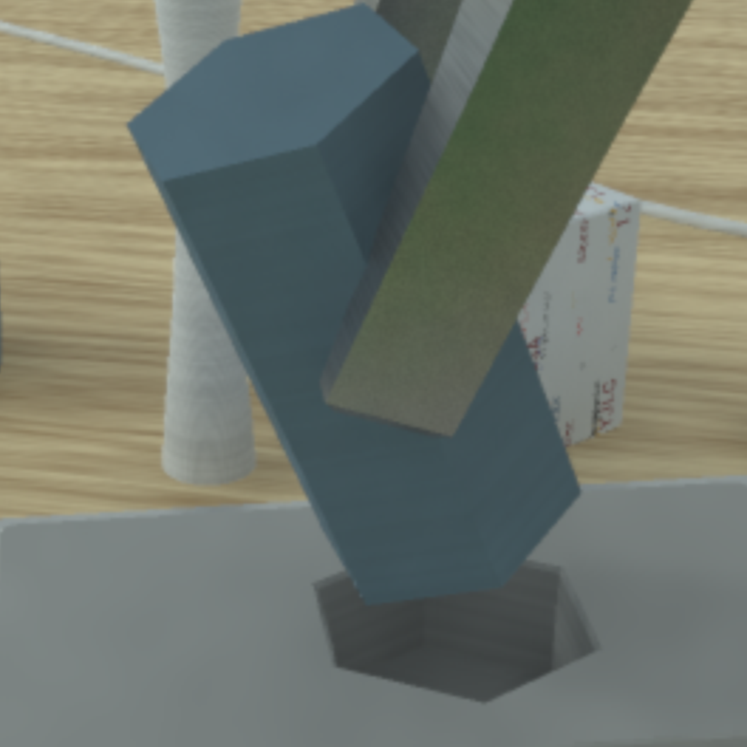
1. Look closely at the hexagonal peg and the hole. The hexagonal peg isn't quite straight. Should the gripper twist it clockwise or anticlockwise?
clockwise

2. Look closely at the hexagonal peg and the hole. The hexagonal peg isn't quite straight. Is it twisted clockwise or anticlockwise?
anticlockwise

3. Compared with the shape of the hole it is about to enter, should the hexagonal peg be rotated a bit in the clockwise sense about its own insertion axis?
Yes

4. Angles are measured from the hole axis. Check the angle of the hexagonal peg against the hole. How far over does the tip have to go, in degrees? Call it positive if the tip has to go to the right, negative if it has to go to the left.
-19.8°

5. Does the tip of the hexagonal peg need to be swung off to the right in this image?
No.

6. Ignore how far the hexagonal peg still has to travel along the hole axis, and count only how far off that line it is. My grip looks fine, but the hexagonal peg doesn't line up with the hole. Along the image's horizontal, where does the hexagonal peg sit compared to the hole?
To the left of it.

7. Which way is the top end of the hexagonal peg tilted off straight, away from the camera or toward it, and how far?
Toward the camera, 11.8 degrees

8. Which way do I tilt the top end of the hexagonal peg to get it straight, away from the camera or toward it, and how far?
Away from the camera, 11.8 degrees

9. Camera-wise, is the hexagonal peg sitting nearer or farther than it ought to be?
farther
